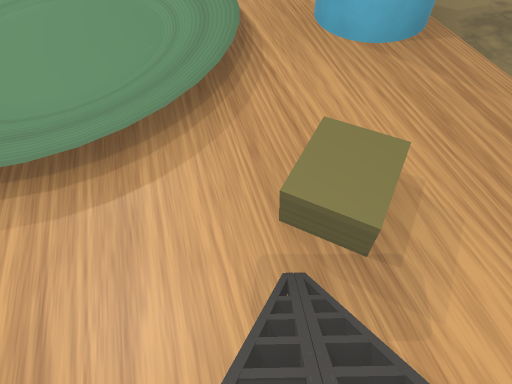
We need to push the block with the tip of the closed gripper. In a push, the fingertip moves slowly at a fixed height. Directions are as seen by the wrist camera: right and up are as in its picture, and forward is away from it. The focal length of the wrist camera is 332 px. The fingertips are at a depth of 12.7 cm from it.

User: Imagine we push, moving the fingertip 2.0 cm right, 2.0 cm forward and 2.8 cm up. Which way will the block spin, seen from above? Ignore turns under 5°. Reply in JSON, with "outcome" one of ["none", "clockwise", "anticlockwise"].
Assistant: {"outcome": "none"}

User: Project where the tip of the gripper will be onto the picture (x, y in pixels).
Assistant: (333, 203)

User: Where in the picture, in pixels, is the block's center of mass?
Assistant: (343, 182)
